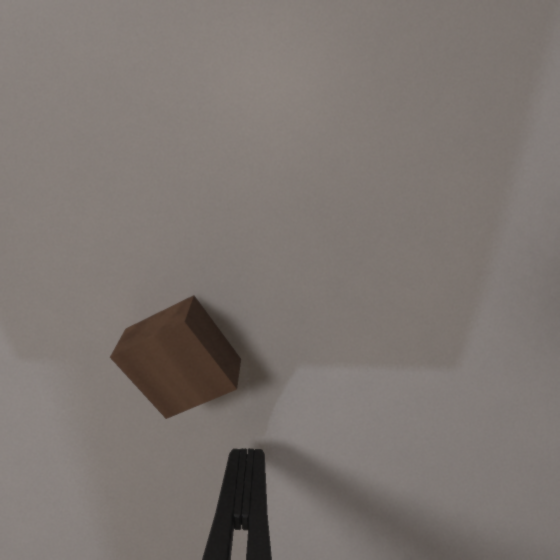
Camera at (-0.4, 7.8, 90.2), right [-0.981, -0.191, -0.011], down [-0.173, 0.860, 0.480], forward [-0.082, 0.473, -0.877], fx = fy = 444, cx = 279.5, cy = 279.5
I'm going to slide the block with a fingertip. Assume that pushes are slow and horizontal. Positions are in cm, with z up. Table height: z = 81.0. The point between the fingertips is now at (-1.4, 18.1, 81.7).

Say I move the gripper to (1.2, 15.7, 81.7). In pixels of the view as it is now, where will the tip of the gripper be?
(162, 375)

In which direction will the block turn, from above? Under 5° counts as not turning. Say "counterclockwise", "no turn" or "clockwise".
clockwise
